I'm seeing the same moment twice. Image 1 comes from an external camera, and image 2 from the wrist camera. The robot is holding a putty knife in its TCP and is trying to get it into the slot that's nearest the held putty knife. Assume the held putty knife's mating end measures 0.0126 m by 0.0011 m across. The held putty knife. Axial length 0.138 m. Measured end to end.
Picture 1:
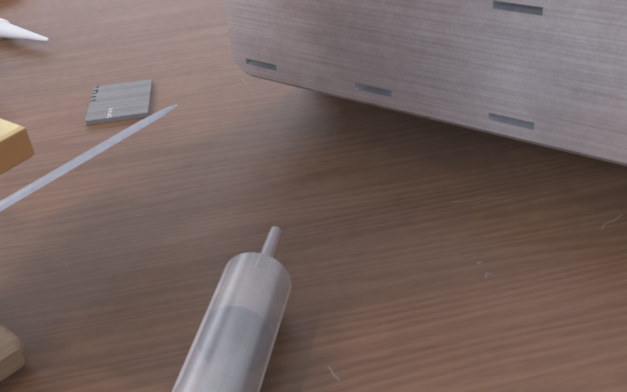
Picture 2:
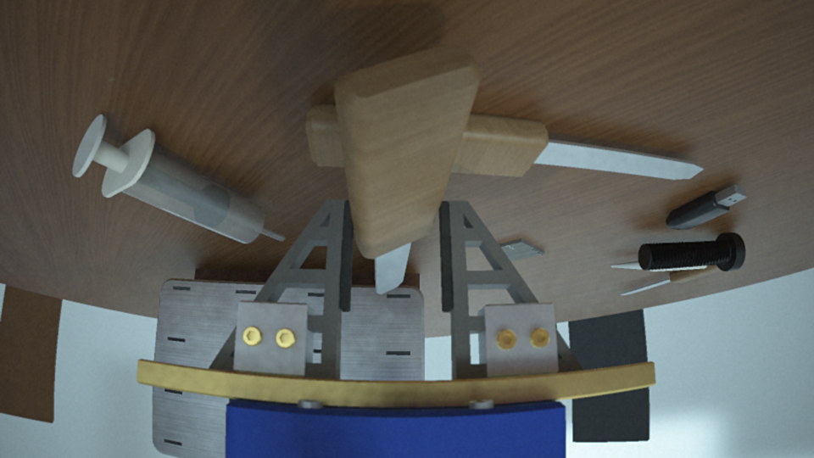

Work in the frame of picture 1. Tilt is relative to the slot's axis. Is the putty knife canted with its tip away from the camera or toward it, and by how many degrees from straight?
Tip toward the camera, 2.9°
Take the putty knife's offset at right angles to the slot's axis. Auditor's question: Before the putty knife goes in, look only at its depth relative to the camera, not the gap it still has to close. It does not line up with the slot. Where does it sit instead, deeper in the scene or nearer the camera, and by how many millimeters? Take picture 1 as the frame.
Nearer the camera, 6.8 mm
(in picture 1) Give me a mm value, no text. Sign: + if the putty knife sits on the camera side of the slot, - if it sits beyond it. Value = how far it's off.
6.8
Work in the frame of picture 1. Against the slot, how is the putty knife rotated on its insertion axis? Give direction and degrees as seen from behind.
Anticlockwise 26.2°
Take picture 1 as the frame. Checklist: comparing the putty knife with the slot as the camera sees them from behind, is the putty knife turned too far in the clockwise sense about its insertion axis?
No
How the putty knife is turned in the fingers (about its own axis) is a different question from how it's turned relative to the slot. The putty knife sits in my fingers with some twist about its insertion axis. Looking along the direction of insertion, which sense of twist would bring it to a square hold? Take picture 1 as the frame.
Clockwise
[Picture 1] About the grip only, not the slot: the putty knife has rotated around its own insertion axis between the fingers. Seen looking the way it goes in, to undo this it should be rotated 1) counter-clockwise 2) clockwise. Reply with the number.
2
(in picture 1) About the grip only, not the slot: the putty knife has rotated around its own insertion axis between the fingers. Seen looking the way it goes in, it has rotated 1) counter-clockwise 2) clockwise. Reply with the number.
1
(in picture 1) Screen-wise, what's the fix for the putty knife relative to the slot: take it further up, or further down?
Take it further down on the screen.
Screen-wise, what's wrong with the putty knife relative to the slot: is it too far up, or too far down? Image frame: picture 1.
It's too far up on the screen.
